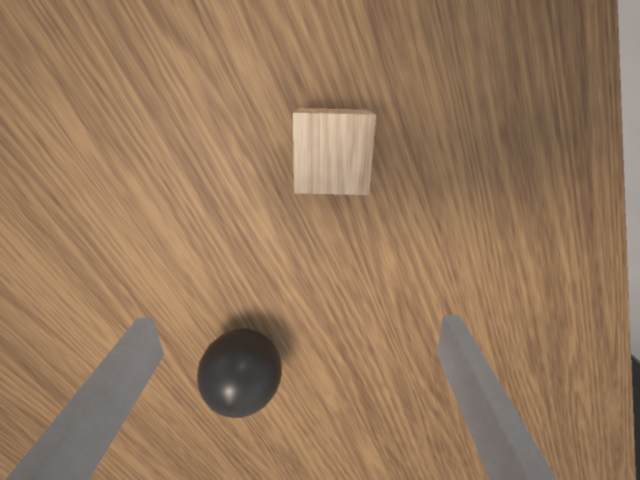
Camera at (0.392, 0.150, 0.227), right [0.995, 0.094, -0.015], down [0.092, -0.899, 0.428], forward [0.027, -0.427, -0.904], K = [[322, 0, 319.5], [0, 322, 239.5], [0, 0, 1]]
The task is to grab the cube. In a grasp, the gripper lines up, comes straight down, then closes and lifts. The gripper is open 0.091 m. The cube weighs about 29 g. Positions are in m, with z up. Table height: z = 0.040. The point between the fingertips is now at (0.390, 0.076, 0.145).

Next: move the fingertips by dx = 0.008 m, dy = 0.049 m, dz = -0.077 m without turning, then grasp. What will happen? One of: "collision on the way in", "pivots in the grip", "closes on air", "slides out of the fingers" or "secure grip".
secure grip

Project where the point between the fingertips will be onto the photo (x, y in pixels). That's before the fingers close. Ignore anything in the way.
(333, 145)

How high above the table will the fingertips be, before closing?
0.028 m

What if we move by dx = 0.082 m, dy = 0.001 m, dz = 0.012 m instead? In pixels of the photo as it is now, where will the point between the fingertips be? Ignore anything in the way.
(569, 381)

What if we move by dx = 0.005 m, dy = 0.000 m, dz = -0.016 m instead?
(313, 305)

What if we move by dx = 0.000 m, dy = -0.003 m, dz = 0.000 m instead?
(297, 341)

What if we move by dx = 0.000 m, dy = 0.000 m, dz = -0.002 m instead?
(298, 329)

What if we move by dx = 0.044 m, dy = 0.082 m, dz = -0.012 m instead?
(492, 65)

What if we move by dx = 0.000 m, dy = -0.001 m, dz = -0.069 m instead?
(308, 244)

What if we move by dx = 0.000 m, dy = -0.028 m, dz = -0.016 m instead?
(296, 359)
